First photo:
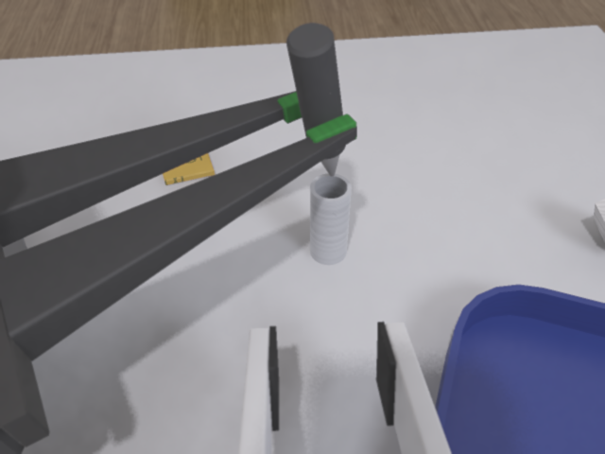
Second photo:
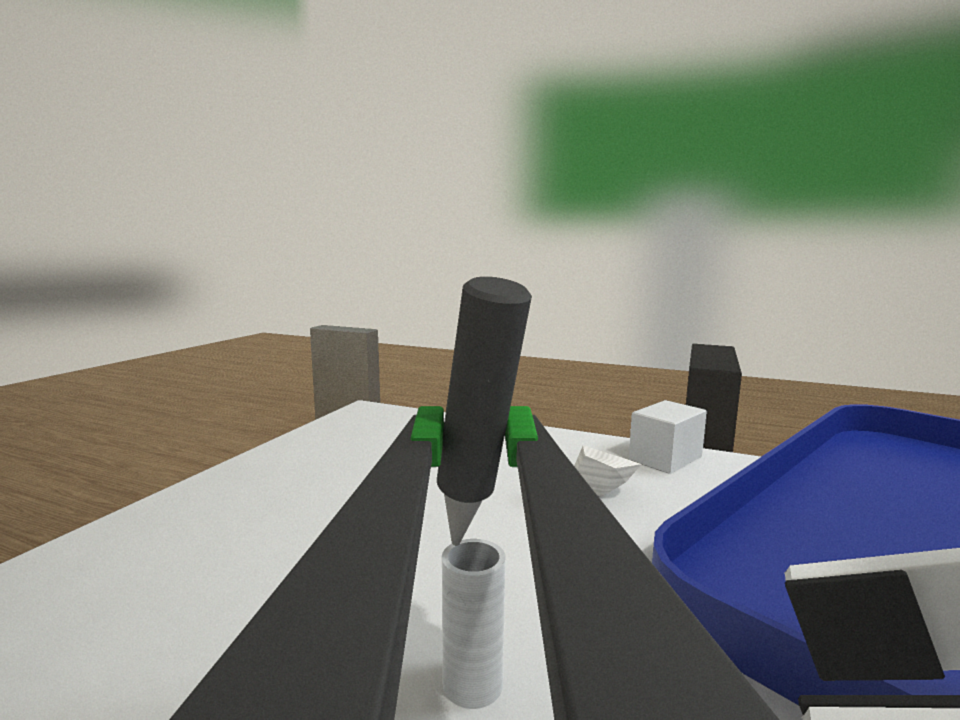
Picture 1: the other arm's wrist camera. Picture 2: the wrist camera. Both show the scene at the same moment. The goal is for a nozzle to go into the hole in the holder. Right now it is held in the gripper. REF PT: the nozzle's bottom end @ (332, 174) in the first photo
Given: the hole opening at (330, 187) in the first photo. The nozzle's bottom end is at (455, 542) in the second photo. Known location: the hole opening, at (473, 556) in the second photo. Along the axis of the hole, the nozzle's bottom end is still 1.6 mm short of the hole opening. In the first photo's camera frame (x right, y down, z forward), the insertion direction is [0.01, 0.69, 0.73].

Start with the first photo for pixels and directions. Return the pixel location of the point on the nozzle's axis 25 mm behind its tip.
(324, 129)
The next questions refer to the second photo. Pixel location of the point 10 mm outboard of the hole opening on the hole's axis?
(473, 516)
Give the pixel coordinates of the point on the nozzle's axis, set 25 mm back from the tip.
(470, 455)
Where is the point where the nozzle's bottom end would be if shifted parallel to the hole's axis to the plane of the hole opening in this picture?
(455, 548)
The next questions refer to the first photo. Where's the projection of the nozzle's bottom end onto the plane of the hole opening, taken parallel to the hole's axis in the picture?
(331, 177)
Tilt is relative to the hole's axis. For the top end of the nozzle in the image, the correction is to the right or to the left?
right
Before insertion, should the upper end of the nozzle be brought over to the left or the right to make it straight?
right
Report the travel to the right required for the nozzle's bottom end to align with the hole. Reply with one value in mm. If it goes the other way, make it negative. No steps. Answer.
0
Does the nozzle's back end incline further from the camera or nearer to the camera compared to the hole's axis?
Nearer
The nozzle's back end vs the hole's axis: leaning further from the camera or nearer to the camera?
Nearer
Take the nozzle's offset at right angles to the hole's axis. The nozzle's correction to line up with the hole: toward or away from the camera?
Toward
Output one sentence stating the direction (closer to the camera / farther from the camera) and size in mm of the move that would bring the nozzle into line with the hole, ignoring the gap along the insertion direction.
Move it 5 mm closer to the camera.
